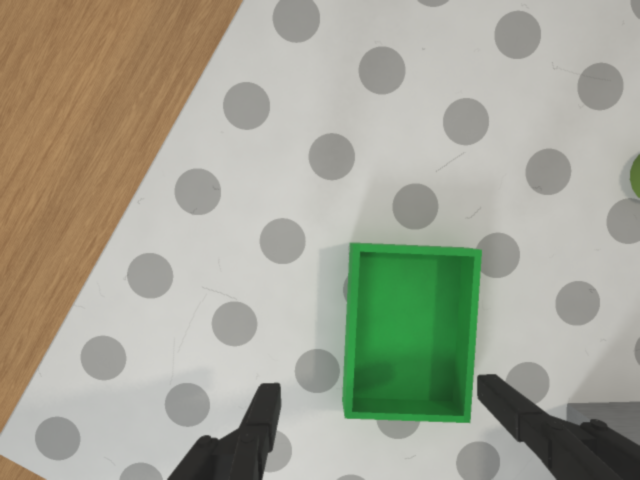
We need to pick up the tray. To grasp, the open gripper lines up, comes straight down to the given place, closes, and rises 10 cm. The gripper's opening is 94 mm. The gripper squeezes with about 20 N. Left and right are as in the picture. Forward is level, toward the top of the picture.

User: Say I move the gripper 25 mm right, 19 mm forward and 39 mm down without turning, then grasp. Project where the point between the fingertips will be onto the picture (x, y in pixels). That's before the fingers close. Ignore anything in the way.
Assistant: (407, 326)

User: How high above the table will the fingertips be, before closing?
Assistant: 5 mm

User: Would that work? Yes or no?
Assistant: Yes
